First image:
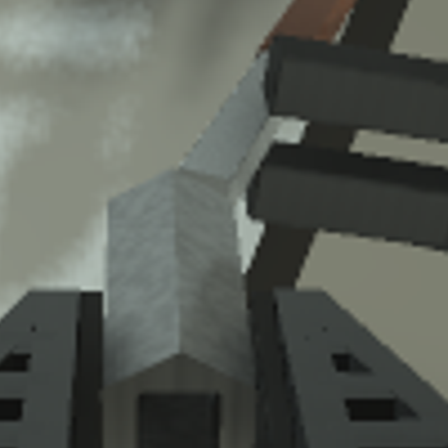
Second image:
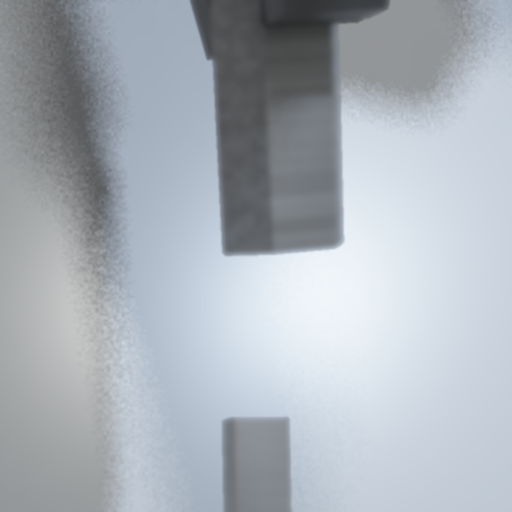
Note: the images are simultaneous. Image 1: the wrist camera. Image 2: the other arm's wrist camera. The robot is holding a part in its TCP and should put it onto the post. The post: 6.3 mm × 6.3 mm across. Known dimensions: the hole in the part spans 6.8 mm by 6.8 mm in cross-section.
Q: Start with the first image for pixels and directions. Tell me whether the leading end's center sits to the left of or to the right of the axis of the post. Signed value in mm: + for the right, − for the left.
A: 1.0
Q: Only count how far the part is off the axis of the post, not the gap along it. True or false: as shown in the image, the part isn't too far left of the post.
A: True
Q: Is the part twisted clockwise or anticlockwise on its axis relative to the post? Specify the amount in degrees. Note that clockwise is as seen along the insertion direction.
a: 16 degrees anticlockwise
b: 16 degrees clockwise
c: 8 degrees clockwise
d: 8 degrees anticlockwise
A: d
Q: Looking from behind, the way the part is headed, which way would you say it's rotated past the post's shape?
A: Counterclockwise.
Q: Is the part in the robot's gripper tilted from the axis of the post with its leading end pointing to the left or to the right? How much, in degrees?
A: 14 degrees left
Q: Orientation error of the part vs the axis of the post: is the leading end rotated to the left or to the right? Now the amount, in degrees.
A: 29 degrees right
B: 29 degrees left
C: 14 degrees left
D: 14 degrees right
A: C
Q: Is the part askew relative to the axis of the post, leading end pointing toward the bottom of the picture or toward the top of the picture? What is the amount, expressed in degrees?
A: 7 degrees up
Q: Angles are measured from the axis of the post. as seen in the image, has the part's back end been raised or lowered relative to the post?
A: it's been lowered.
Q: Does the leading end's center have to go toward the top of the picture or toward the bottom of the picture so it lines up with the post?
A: down
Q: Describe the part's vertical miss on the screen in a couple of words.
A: Too far up
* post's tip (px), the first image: [199, 199]
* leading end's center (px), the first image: [170, 231]
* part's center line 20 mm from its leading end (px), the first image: [175, 337]
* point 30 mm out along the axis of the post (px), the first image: [132, 306]
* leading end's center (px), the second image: [283, 250]
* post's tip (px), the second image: [254, 419]
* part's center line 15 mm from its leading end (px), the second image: [278, 110]
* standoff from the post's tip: 18.8 mm
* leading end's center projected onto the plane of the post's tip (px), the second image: [287, 418]
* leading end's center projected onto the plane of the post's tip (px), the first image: [209, 171]
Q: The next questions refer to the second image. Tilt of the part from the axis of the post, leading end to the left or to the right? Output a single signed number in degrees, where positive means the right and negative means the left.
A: 1
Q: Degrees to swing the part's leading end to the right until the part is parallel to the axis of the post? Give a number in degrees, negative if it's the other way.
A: -1
